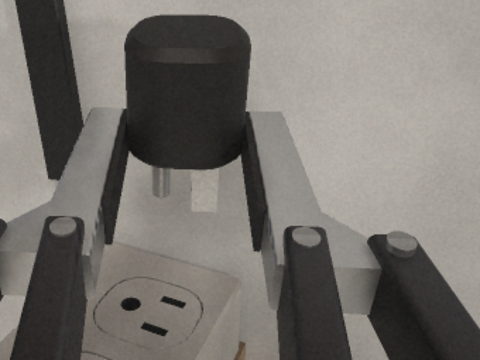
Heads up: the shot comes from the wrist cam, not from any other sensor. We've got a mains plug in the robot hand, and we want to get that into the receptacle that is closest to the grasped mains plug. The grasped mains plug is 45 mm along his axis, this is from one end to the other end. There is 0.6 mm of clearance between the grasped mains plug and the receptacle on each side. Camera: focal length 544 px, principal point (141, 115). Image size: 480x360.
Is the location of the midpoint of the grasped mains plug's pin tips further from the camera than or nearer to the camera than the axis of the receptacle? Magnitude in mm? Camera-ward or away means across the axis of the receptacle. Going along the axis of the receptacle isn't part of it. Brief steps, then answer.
Tip at (183, 194), receptacle at (148, 309)
Gap along the axis ≈ 39.9 mm
Pushed straight in, it lands at (183, 317)
Its miss has a component of 7.7 px nearer to the camera
Scale that way ≈ 2.37 px/mm
Offset = 7.7 / 2.37 = 3.2 mm
=> Nearer, 3.2 mm
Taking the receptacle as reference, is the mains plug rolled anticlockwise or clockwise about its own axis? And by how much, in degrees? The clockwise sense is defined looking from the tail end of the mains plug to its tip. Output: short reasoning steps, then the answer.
Across its tip, its midline runs from (152, 193) to (214, 195)
Matched to the receptacle, that would run from (155, 185) to (212, 203)
So it's rolled about 23° anticlockwise
=> Anticlockwise, 23°
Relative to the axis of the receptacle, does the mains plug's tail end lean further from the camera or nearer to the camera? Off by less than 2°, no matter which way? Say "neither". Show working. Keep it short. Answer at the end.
If it were straight, the mains plug would be seen about 61° from end-on
It's seen about 52° from end-on
Its tail end leans 61 - 52 = 9° nearer to the camera, so its tip points further from the camera
=> Nearer
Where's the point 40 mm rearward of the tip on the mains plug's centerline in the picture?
(187, 53)
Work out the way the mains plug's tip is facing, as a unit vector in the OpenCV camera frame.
[0.02, 0.87, 0.50]
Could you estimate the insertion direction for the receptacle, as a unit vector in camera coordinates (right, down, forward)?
[0.03, 0.94, 0.35]
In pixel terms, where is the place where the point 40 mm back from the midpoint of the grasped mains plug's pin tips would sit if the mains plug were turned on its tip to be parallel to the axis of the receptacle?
(183, 44)
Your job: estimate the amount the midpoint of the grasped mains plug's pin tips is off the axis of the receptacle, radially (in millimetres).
10.7 mm
